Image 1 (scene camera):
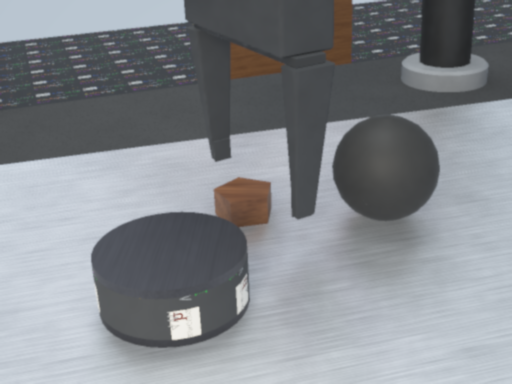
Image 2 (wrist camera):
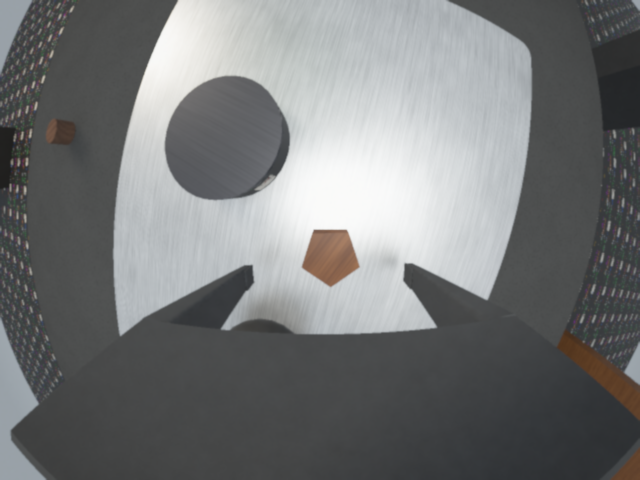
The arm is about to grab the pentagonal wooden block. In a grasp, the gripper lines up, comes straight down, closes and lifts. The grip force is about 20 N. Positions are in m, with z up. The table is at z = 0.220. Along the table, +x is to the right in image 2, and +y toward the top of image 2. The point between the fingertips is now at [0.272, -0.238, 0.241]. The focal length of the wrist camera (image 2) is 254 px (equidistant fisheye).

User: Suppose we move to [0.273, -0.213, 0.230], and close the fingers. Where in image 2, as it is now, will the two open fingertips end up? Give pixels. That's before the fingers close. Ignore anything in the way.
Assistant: [256, 235] and [402, 234]

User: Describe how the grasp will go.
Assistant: It's held firmly, and lifts cleanly.

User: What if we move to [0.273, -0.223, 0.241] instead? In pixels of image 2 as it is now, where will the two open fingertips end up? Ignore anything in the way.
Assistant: [253, 252] and [406, 251]

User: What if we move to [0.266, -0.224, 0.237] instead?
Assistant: [245, 252] and [396, 250]
